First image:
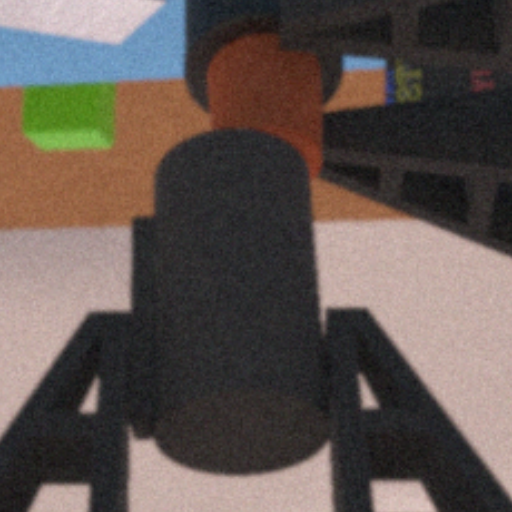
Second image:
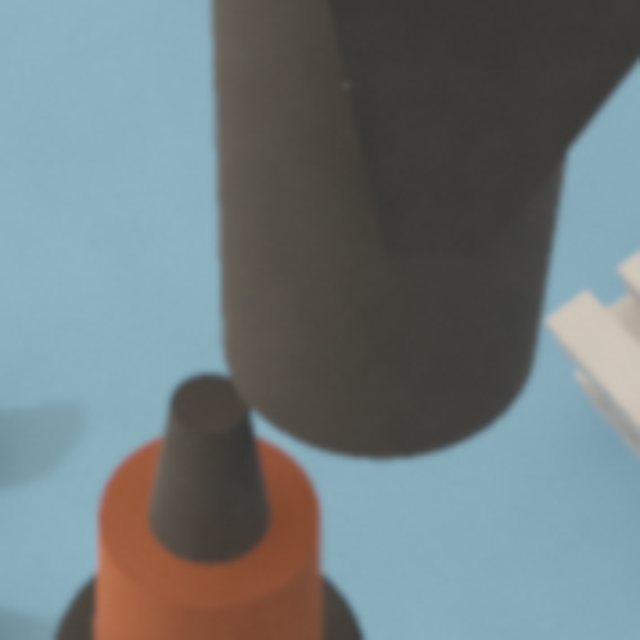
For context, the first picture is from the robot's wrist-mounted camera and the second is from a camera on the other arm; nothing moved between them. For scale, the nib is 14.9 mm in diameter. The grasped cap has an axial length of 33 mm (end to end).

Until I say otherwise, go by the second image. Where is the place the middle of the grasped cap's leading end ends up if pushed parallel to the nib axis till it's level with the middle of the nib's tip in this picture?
(377, 343)

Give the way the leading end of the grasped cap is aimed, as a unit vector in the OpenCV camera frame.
[0.05, 0.53, 0.84]

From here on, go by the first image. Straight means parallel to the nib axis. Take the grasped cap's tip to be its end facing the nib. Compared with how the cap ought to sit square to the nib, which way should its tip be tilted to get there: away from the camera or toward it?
Away from the camera

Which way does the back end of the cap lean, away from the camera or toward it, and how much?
Away from the camera, 2 degrees.

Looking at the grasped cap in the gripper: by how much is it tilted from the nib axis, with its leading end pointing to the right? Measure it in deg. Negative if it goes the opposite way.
-1

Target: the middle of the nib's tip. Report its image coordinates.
(270, 227)

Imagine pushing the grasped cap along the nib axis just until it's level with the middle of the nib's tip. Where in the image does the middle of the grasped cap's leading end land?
(231, 175)

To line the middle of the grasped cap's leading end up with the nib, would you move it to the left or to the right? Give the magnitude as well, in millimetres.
4 mm right

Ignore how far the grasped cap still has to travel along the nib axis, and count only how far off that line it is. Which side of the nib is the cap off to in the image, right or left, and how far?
Left, 4 mm

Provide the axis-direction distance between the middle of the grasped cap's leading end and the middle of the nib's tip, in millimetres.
0

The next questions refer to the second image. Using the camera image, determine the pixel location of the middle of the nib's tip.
(209, 402)

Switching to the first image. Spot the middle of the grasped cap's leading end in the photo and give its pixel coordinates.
(231, 178)

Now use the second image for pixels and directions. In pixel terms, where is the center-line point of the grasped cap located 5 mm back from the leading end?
(382, 277)

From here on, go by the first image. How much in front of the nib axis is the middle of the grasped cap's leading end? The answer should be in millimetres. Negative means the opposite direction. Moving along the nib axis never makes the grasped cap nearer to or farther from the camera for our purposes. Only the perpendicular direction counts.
+10

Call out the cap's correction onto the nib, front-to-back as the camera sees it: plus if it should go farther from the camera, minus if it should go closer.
+10 mm

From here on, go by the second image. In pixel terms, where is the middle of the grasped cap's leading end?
(378, 338)

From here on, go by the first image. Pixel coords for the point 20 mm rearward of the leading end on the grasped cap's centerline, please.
(237, 324)

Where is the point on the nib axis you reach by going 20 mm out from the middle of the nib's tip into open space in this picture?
(277, 366)
